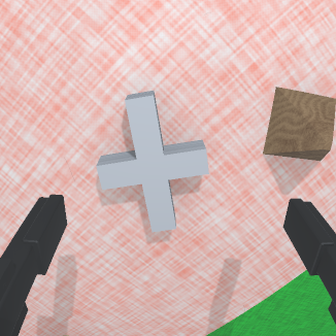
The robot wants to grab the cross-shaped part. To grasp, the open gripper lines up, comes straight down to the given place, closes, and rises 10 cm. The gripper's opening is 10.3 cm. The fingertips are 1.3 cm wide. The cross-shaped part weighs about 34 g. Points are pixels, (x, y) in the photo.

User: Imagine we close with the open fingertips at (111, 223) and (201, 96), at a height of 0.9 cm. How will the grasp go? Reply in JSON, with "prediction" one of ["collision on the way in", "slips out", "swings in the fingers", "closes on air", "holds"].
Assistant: {"prediction": "holds"}
